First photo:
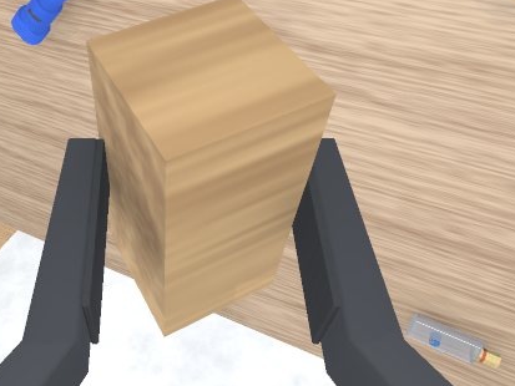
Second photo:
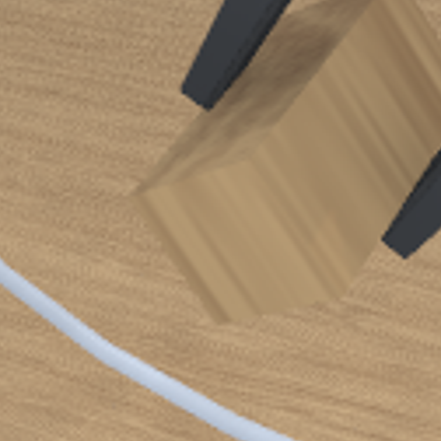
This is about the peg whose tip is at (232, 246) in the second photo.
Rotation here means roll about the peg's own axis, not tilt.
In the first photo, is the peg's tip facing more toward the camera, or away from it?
away
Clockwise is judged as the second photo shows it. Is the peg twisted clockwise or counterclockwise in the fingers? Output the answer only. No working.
clockwise
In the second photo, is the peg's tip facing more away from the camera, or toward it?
toward
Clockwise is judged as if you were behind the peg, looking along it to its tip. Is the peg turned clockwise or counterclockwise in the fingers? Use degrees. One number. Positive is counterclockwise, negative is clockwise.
27
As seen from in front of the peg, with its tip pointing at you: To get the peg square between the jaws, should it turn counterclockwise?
yes
